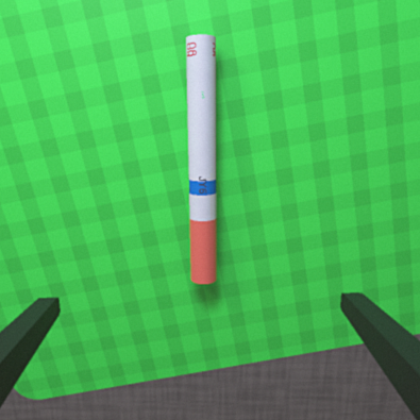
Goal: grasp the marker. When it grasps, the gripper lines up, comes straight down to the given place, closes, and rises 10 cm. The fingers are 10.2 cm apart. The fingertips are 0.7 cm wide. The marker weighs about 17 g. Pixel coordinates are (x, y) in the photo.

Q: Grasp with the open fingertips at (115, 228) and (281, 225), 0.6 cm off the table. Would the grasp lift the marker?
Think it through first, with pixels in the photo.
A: Way in: clear.
The fingers overlap it by 1.0 cm from their tips.
Width at the pads: 1.5 cm
Once gripped, the pads press on it head-on.
Weight: about 17 g
Center of mass: (202, 168), 3.6 cm horizontally from the middle of where it's gripped
The pads can hold that.
Answer: Yes.
